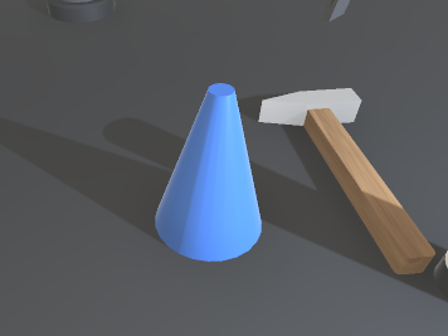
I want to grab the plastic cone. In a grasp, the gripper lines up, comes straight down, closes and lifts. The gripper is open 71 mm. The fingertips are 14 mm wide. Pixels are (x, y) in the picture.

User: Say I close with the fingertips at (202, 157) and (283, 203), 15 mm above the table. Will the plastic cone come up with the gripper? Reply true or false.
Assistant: false
